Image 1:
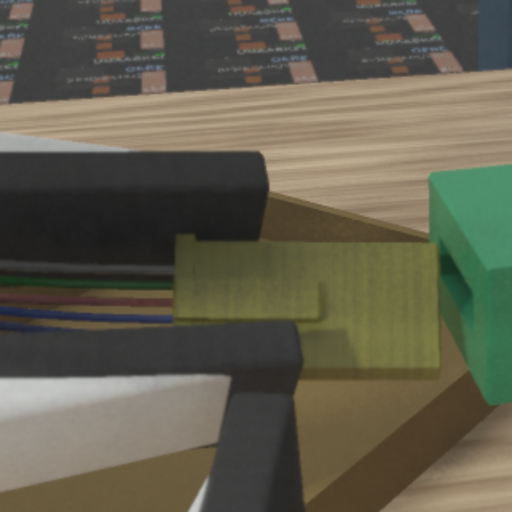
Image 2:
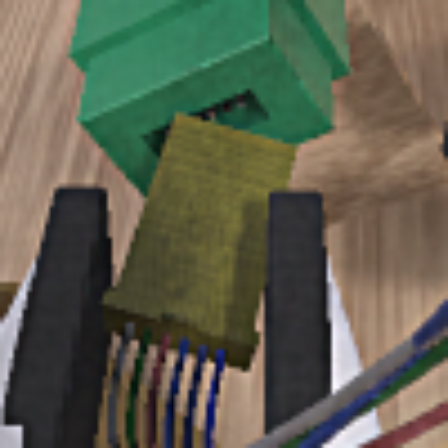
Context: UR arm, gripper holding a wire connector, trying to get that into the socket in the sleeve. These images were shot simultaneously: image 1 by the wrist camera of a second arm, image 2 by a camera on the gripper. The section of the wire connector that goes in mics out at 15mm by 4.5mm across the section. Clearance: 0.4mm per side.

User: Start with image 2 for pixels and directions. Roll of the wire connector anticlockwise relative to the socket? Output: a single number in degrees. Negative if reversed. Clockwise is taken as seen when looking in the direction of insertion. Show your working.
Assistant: Across its tip, its midline runs from (174, 124) to (294, 157)
Matched to the socket, that would run from (183, 154) to (288, 125)
So it's rolled about 41° clockwise
So: -41

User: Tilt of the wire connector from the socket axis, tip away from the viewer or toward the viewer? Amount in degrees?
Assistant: Toward, 4°

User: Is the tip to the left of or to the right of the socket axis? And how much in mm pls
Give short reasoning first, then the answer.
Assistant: Tip at (234, 140), socket at (205, 127)
Gap along the axis ≈ 2.9 mm
Pushed straight in, it lands at (235, 125)
Its miss has a component of 29.7 px to the right
Scale that way ≈ 8.14 px/mm
Offset = 29.7 / 8.14 = 3.6 mm
So: Right, 3.6 mm

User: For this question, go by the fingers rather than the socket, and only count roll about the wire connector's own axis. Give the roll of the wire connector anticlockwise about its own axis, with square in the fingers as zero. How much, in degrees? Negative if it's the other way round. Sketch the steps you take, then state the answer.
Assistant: Across its tip, its midline runs from (174, 124) to (294, 157)
Square in the fingers, that would run from (174, 131) to (295, 149)
So it's rolled about 10° clockwise
So: -10

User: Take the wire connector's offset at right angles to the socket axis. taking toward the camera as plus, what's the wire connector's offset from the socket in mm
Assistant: +0.6 mm

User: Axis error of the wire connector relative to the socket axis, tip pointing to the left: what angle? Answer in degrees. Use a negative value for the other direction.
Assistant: -10

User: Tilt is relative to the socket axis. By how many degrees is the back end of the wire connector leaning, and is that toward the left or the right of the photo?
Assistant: 10°, toward the left.

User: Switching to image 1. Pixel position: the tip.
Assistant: (439, 311)

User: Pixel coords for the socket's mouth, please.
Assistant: (456, 284)

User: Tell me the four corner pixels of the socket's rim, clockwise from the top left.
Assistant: (439, 235), (473, 294), (473, 336), (439, 275)

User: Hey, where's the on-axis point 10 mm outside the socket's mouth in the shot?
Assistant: (371, 294)

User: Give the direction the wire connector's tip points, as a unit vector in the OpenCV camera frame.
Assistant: [1.00, -0.01, 0.08]

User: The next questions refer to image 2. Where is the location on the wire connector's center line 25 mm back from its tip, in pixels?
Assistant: (186, 304)

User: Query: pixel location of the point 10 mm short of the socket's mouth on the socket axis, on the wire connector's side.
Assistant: (201, 183)

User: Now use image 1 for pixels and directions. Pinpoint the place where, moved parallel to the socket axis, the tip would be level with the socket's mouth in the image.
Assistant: (463, 308)
